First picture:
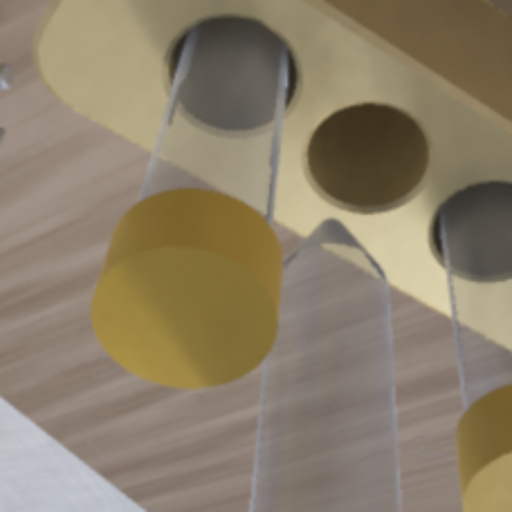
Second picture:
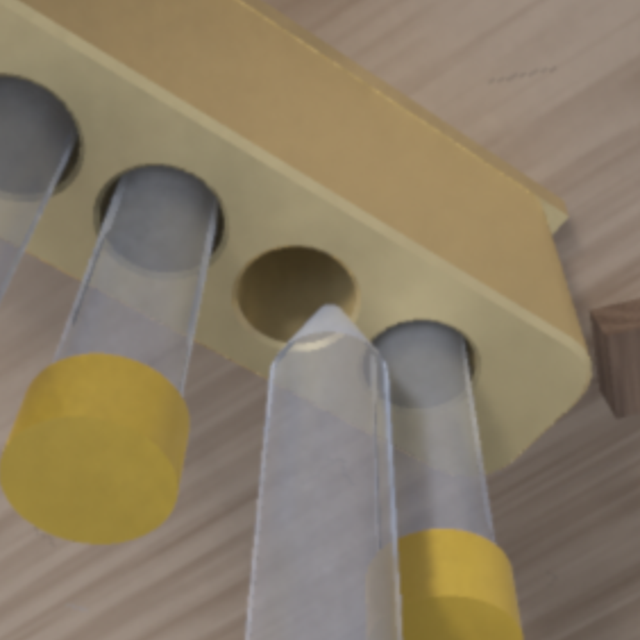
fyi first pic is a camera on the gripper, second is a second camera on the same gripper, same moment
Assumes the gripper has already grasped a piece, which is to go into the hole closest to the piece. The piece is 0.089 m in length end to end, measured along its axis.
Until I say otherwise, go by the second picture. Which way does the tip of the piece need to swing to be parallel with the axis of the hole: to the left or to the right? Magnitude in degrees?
0 degrees
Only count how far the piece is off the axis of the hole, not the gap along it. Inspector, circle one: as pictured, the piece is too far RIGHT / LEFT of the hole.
Right
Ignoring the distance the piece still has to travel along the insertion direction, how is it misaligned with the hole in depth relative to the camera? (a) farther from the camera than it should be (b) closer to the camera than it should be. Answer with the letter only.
b
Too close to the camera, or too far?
Too close.
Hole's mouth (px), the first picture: [368, 159]
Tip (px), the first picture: [331, 229]
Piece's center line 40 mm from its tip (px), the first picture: [326, 456]
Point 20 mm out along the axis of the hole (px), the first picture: [371, 244]
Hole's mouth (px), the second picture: [296, 299]
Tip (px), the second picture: [330, 316]
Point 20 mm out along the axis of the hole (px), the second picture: [290, 389]
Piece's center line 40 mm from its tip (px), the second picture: [325, 547]
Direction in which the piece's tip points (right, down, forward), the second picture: [0.00, -0.56, 0.83]
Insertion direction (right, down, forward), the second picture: [0.00, -0.56, 0.83]
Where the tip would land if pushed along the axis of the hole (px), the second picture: [331, 273]
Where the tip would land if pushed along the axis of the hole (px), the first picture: [332, 187]
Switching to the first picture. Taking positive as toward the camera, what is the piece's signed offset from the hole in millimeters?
-4.6 mm
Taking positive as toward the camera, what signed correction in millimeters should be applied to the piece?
+4.6 mm
